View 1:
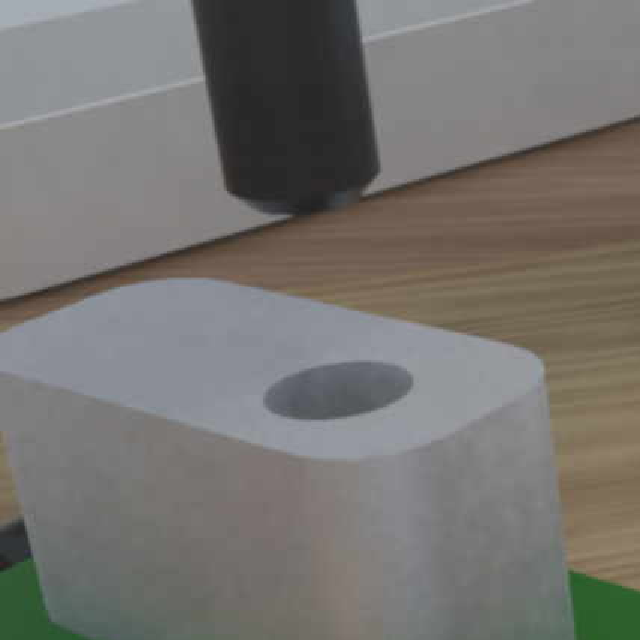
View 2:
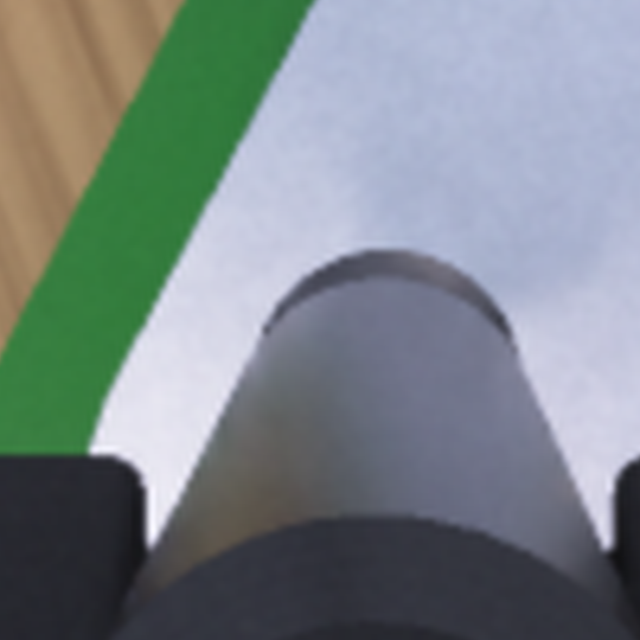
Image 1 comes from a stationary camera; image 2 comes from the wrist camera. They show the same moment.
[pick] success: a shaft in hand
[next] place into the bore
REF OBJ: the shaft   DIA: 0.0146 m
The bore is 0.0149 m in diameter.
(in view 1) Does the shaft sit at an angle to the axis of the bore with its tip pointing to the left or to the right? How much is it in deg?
0 degrees
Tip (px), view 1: (306, 197)
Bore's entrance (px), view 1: (338, 389)
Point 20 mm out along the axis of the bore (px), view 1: (306, 194)
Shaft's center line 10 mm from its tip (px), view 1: (289, 93)
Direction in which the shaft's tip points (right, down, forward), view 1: [0.07, 0.89, 0.45]
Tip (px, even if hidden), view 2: (384, 427)
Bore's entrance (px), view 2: (387, 384)
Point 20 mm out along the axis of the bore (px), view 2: (385, 427)
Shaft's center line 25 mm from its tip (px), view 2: (382, 502)
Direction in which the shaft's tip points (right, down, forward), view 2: [0.00, -0.15, 0.99]
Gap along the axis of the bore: 19.7 mm
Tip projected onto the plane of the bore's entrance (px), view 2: (385, 385)
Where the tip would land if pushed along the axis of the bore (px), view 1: (339, 390)
